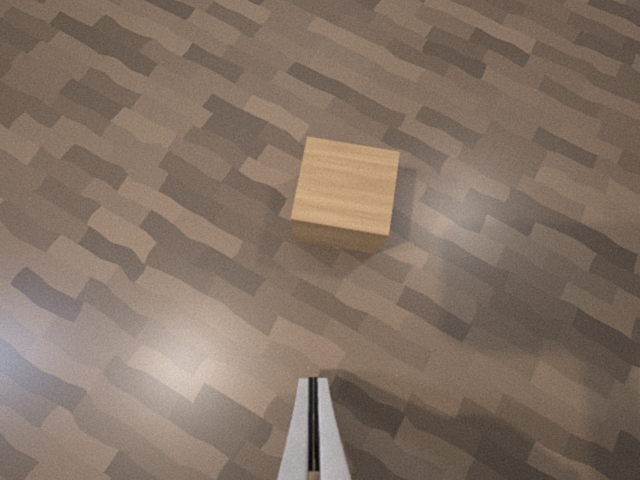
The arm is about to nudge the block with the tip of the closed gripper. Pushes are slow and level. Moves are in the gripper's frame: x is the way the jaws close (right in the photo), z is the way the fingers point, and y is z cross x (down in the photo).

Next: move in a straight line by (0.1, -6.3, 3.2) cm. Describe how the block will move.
It slides, and turns clockwise by about 20° (seen from above).

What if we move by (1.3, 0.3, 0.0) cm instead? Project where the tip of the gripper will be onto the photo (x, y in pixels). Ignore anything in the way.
(347, 394)

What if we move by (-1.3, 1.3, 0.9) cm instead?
(282, 404)

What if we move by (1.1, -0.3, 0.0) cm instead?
(342, 381)
